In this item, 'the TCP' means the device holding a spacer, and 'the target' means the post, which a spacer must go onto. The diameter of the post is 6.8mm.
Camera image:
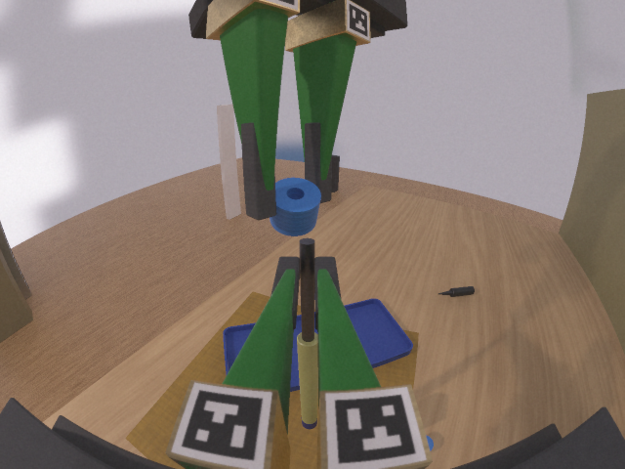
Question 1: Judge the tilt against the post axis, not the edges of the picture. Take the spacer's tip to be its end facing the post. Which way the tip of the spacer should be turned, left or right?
It should be turned to the right.

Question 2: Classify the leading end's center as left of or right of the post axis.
Left

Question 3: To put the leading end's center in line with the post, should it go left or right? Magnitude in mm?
Right, 5.9 mm

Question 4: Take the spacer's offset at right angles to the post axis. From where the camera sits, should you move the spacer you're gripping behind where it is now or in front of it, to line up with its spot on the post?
In front

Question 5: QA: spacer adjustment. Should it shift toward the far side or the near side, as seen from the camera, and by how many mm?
Near side, 6.4 mm

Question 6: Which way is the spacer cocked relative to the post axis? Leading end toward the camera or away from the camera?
Away

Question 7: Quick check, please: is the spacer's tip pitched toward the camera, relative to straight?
No
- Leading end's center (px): (293, 218)
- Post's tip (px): (307, 241)
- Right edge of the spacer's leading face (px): (316, 219)
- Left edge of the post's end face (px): (299, 241)
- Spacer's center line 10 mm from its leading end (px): (294, 202)
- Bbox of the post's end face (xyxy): [299, 238, 315, 244]
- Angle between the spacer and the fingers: 29°
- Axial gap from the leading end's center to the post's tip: 8.2 mm
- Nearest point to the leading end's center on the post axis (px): (306, 223)
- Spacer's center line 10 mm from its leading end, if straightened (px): (292, 196)
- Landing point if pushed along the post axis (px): (293, 235)
